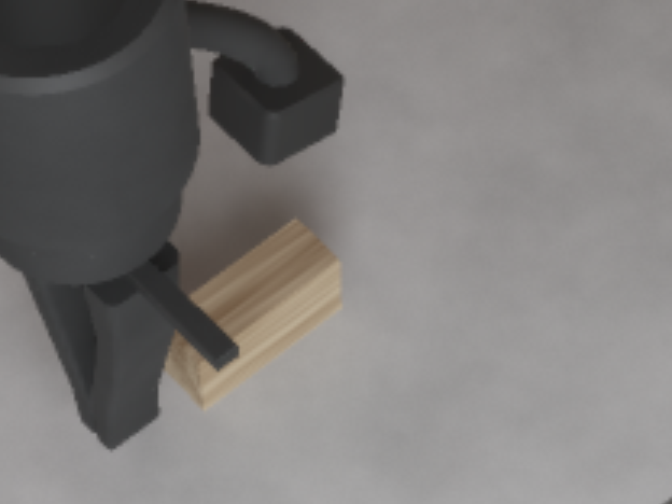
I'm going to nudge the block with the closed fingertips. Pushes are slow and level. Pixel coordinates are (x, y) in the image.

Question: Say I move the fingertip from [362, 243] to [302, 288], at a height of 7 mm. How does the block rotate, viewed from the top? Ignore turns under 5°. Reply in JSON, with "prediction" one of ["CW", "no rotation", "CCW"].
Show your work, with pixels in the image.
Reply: In the image, it goes mostly left.
The center of mass is at [250, 314]. Projected to the push's height, it's at [251, 327].
The push's line passes through the center of mass.
Pushing left, through the center of mass, slides it with almost no turn.
Answer: {"prediction": "no rotation"}
